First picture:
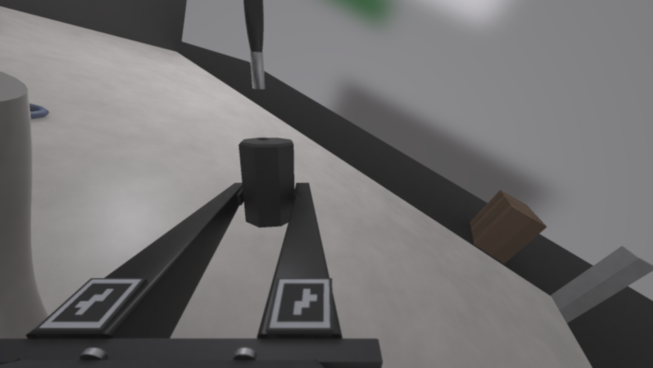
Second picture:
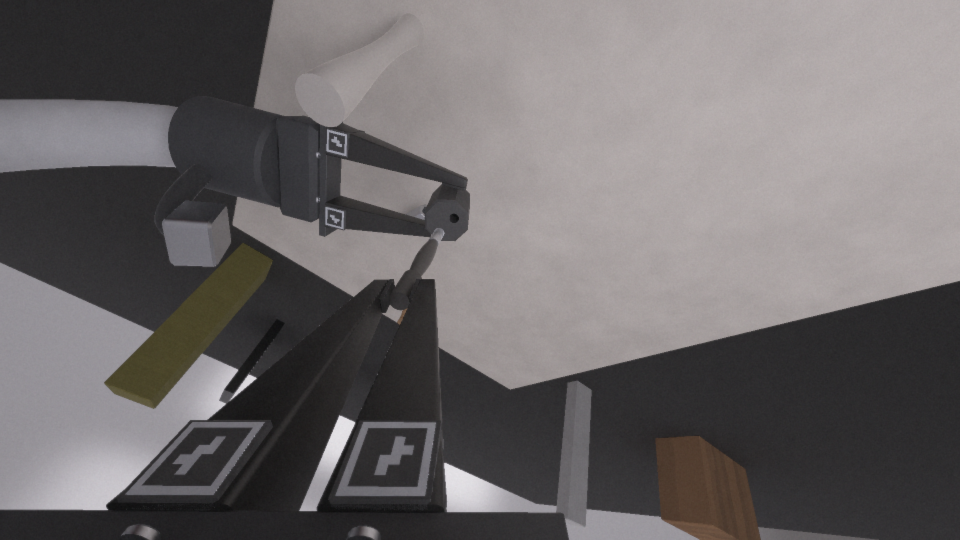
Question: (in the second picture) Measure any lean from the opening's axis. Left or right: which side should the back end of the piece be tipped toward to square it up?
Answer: Right
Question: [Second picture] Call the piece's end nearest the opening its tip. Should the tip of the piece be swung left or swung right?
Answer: It should be swung left.
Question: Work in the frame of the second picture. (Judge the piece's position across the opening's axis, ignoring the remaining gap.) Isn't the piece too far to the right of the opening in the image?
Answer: No
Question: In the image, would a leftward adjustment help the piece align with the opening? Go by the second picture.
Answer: No
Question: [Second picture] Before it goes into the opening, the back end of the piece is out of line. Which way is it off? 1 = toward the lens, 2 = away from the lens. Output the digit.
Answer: 2
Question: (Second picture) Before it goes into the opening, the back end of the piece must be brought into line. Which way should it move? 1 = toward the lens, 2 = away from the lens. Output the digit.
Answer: 1
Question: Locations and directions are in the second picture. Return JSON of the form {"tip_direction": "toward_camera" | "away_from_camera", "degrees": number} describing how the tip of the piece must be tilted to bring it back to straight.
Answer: {"tip_direction": "away_from_camera", "degrees": 2}
